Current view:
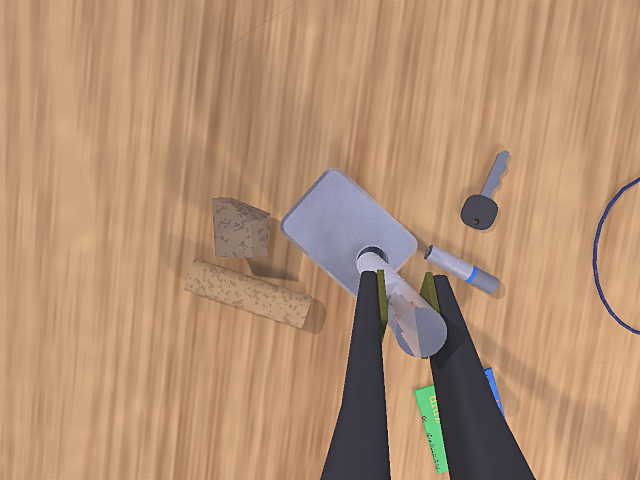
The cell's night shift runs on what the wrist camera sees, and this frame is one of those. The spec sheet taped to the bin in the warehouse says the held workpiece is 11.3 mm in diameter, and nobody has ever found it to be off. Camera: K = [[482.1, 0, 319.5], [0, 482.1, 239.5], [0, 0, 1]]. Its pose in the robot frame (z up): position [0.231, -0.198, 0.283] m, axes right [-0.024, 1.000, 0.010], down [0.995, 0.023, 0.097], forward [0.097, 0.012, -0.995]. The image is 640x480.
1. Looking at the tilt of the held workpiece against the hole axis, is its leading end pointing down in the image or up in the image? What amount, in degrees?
0 deg
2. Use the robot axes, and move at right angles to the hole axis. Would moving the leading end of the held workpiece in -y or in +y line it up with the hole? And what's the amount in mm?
+y, 3.6 mm
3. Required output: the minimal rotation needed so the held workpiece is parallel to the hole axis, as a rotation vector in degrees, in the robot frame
[0, 0, 0]
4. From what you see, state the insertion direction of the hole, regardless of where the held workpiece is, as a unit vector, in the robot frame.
[0.00, 0.00, -1.00]
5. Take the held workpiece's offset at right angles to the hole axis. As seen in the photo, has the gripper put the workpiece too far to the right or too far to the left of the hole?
It has put it too far to the left.
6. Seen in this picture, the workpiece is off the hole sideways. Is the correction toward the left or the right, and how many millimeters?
Toward the right, 3.5 mm
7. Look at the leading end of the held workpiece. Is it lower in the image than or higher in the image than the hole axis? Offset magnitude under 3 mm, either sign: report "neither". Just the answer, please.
neither
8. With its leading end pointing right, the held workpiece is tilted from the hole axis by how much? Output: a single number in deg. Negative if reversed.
0
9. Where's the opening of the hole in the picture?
(372, 261)
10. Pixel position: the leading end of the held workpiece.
(369, 264)
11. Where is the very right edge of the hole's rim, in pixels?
(386, 261)
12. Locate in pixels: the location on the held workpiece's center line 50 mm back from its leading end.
(385, 285)
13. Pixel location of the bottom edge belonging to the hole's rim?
(372, 275)
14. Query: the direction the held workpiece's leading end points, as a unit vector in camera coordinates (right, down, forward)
[-0.01, -0.09, 1.00]
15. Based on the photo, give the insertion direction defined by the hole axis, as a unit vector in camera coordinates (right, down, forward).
[-0.01, -0.10, 1.00]
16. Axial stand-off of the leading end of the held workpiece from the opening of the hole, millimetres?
Can't tell exactly when looking along the axis: probably 14 to 39 mm. A look from the side would help.
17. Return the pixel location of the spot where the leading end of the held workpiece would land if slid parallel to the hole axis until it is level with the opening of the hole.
(364, 258)
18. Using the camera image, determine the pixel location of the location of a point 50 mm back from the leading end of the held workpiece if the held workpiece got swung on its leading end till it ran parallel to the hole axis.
(386, 286)
